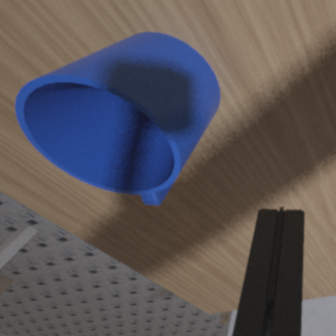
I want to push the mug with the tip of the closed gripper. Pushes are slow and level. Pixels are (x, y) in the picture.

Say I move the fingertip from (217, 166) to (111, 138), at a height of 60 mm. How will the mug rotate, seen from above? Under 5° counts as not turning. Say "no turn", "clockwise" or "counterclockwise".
clockwise
